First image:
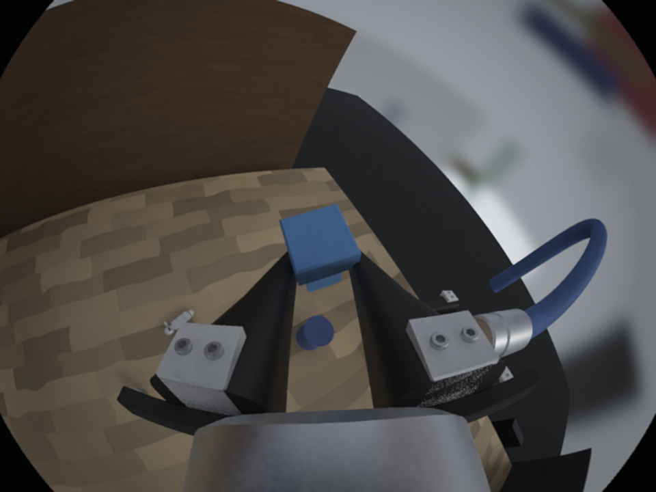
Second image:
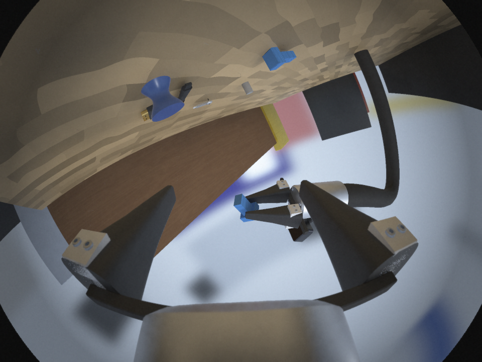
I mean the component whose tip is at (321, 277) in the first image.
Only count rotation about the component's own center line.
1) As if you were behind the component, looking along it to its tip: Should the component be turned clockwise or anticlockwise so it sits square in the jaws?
clockwise

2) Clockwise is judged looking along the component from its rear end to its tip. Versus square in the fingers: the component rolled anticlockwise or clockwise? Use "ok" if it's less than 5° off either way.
anticlockwise

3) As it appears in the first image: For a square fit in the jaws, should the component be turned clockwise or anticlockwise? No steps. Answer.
clockwise
